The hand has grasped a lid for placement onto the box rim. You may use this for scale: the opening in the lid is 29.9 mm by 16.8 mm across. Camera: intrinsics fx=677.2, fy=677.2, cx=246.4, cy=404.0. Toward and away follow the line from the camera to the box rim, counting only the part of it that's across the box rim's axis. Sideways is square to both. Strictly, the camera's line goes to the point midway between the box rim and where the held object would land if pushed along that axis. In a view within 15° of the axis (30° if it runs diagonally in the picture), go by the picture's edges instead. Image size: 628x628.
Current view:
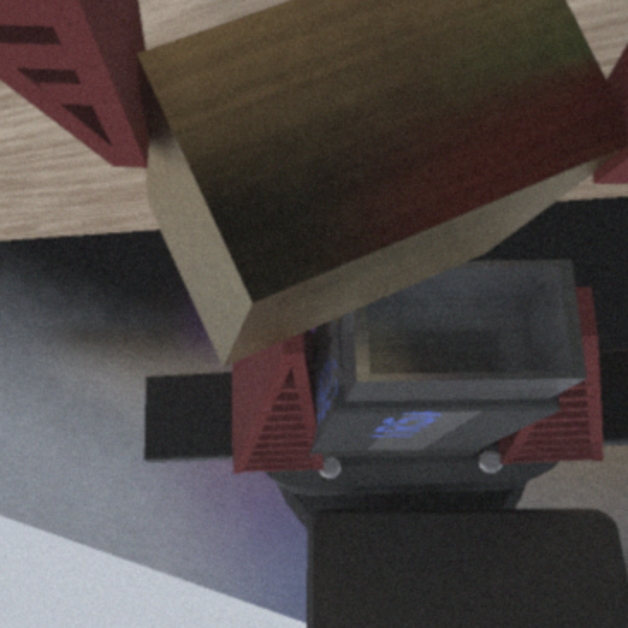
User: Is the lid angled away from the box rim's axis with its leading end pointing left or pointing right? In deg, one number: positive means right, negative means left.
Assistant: -9

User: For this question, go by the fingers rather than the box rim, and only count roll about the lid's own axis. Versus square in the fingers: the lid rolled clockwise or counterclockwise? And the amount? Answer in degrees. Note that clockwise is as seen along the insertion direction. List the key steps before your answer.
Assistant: Across its leading end, its midline runs from (282,151) to (357,309)
Square in the fingers, that would run from (322,146) to (317,315)
So it's rolled about 27° counterclockwise
Answer: counterclockwise, 27 deg

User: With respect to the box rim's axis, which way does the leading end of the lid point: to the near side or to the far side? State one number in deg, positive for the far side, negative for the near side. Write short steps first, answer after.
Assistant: Leading end at (319,229)
20 mm back along its center line: (372,140)
If it were straight, that would be at (343,116)
The difference has a component of 7.6 px to the near side
At about 10.79 px/mm, that's 7.6 / 10.79 = 0.7 mm
Its rear end leans asin(0.7 / 20) = 2° that way, so its leading end points to the far side
Answer: 2

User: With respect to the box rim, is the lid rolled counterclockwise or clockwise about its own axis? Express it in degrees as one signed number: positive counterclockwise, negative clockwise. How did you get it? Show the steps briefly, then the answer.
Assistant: Across its leading end, its midline runs from (282,151) to (357,309)
Matched to the box rim, that would run from (317,145) to (321,316)
So it's rolled about 24° counterclockwise
Answer: 24

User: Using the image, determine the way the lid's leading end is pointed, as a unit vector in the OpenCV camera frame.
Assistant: [-0.11, 0.12, 0.99]

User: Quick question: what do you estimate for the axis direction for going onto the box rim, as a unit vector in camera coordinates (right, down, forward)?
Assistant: [0.00, 0.22, 0.98]

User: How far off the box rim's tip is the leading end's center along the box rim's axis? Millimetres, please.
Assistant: 13.9 mm
